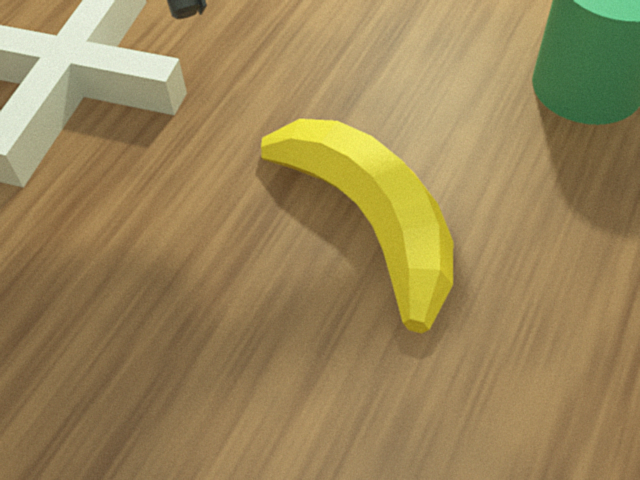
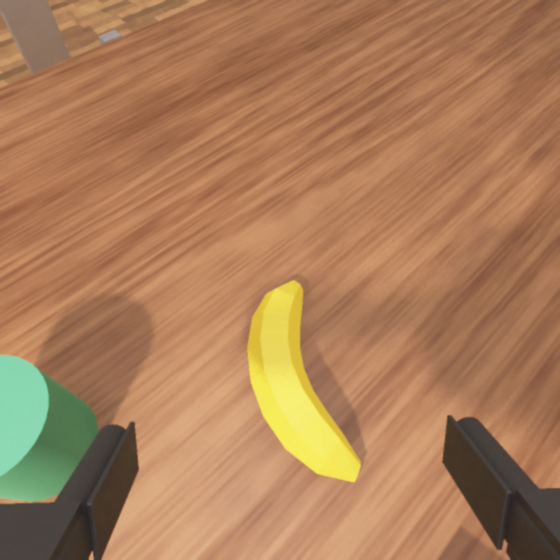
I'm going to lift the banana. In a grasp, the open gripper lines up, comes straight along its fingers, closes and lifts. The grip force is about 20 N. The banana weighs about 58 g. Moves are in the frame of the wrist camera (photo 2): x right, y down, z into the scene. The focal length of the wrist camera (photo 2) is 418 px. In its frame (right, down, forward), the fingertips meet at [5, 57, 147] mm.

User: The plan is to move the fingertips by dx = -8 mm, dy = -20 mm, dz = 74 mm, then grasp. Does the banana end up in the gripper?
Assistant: No

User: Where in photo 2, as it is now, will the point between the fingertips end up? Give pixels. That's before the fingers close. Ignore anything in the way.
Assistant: [272, 350]
